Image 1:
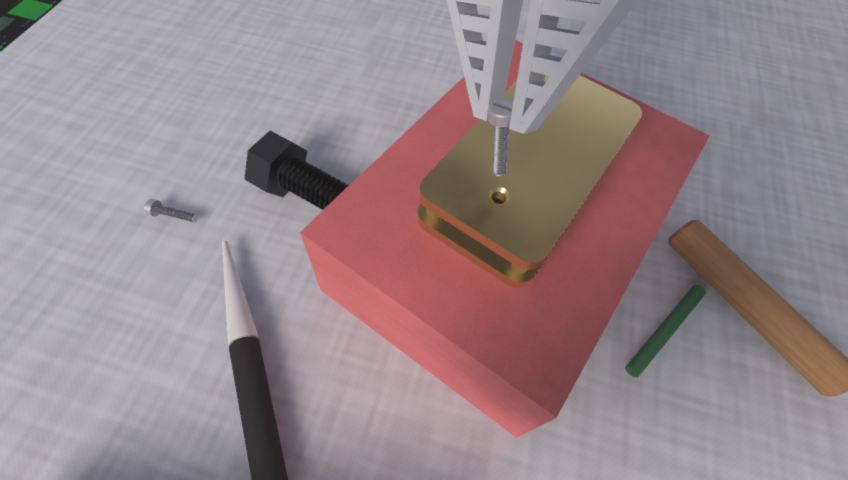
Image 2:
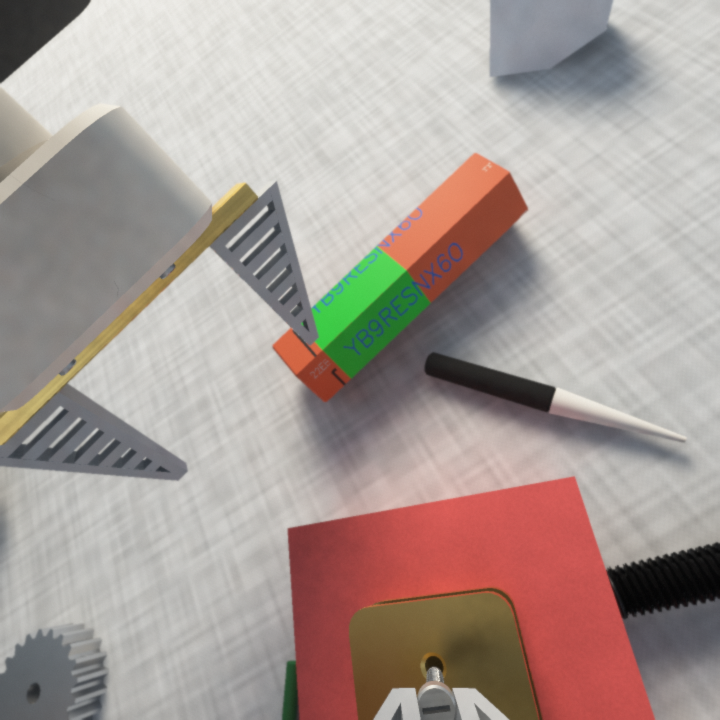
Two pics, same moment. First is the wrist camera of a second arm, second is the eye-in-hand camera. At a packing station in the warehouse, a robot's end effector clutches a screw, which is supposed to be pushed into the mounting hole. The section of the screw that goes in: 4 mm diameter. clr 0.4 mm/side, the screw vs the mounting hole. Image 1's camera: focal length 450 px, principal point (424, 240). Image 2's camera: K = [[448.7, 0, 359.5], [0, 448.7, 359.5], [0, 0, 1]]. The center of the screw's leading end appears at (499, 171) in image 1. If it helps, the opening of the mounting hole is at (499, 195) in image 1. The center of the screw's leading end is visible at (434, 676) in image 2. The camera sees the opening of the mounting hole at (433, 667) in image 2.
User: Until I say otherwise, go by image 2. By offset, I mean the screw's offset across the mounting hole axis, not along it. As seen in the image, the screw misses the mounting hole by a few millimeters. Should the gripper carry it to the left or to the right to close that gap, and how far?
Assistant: To the left, 2.3 mm

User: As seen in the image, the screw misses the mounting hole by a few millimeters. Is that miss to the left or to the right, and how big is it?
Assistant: To the right, 2.3 mm

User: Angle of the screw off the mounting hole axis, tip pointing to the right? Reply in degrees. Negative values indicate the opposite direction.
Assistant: -11

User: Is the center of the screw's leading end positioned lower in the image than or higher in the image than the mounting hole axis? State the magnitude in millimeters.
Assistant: higher, 0.5 mm
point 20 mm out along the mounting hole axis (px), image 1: (514, 152)
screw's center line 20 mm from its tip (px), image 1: (502, 114)
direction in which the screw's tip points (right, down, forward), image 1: [0.09, 0.61, 0.79]
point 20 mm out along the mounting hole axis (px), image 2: (415, 690)
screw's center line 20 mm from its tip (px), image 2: (436, 705)
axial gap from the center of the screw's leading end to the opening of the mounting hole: 10.2 mm
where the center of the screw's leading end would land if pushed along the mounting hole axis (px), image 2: (442, 666)
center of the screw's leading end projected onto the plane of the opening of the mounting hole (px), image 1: (492, 192)

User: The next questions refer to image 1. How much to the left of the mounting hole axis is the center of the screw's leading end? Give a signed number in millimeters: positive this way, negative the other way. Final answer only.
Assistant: 2.3
